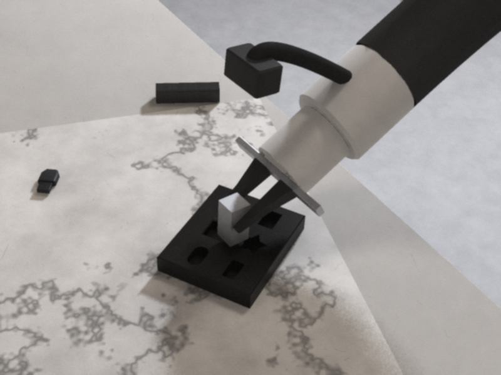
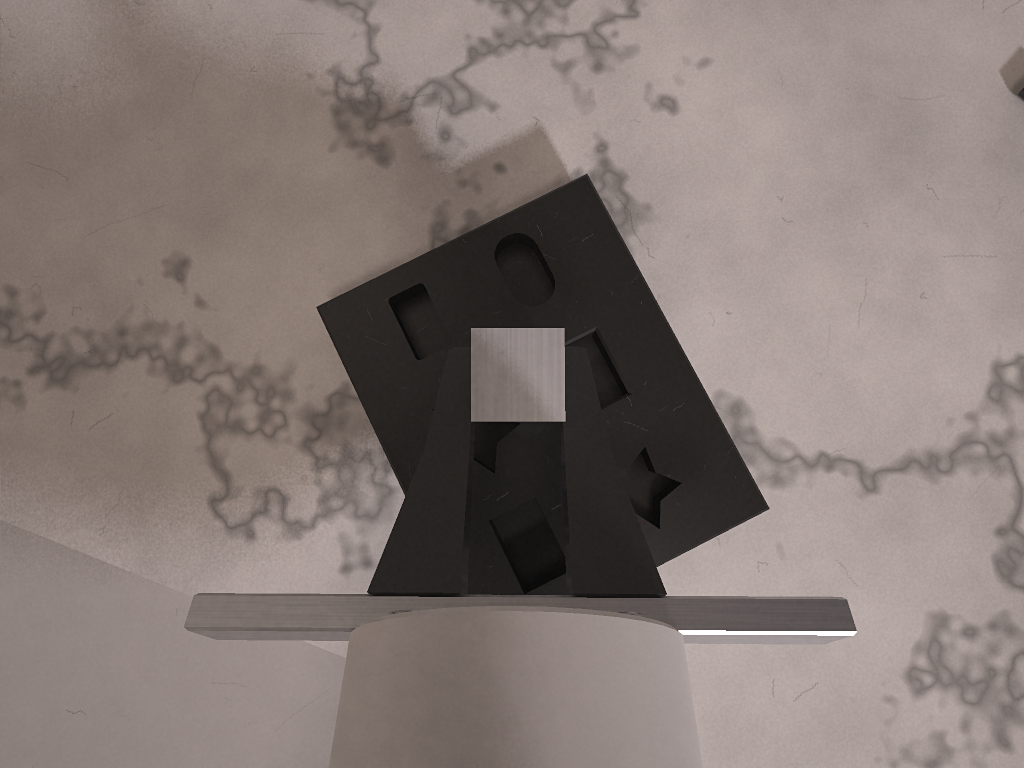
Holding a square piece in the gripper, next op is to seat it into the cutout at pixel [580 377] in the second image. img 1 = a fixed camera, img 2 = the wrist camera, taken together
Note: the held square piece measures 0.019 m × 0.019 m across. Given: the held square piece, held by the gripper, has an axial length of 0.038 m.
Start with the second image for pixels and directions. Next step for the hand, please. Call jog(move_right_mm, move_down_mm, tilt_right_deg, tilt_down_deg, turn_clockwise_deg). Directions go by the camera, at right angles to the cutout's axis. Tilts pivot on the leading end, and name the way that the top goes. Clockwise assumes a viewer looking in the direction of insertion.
jog(17.9, -3.2, -1, -2, -27)
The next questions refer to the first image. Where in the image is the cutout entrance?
[217, 230]
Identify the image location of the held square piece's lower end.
[232, 236]
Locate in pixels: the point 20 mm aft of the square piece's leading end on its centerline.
[233, 218]
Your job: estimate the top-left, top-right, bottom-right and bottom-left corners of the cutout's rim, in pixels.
[213, 219], [233, 227], [222, 241], [202, 233]
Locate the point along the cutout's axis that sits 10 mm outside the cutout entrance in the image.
[218, 222]
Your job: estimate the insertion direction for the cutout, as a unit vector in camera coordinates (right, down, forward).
[-0.03, 0.76, 0.65]
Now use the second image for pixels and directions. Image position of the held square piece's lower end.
[517, 386]
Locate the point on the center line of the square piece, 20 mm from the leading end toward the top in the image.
[517, 381]
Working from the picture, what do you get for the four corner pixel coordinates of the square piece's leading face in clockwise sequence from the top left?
[482, 352], [551, 351], [552, 421], [482, 421]
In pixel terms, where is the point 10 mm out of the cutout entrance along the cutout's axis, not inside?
[584, 372]
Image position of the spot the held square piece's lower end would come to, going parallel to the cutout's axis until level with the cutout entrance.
[517, 388]
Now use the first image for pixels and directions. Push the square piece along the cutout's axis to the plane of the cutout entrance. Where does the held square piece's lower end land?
[232, 240]
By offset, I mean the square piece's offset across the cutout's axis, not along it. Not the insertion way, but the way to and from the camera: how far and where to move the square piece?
13 mm farther from the camera
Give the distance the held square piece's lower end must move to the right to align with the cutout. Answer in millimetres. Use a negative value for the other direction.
-13
